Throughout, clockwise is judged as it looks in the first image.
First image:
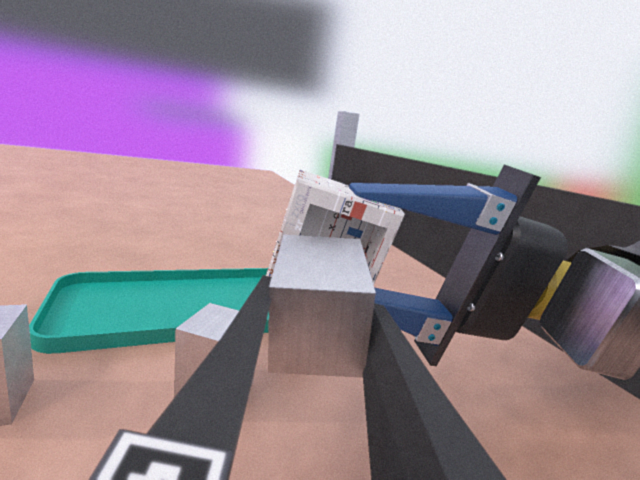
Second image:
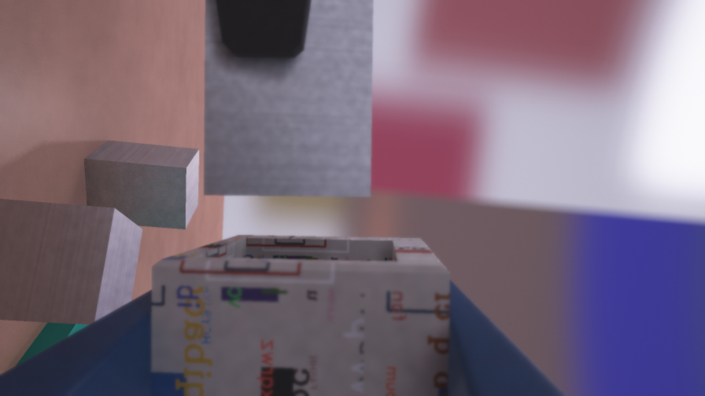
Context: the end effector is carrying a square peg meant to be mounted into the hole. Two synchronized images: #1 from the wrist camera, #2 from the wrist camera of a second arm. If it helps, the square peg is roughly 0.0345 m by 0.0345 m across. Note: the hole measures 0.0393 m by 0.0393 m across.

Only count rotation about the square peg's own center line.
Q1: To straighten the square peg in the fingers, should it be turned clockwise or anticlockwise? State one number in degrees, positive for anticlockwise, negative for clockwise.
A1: -12

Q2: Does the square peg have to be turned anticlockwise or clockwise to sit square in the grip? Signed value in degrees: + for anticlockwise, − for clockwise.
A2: -12
